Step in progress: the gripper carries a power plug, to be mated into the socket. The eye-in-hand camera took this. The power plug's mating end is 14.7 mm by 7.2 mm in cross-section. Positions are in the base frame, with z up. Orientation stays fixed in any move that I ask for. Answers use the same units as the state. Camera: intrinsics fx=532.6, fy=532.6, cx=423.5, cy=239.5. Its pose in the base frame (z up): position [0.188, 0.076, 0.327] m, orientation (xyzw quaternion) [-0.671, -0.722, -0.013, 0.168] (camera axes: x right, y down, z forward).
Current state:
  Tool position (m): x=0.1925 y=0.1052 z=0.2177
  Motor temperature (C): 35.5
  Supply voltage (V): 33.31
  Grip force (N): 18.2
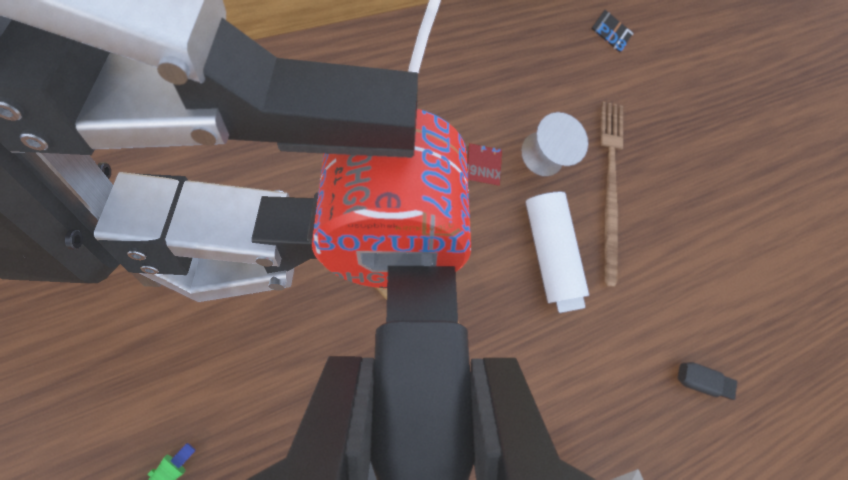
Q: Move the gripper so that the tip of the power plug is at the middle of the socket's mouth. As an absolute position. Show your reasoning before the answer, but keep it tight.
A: Now at x=0.1925 y=0.1052 z=0.2177
Move by x=-0.0015 y=-0.0061 z=0.0027
x: 0.1925 - 0.0015 = 0.1910
y: 0.1052 - 0.0061 = 0.0991
z: 0.2177 + 0.0027 = 0.2204
So: x=0.1910 y=0.0991 z=0.2204
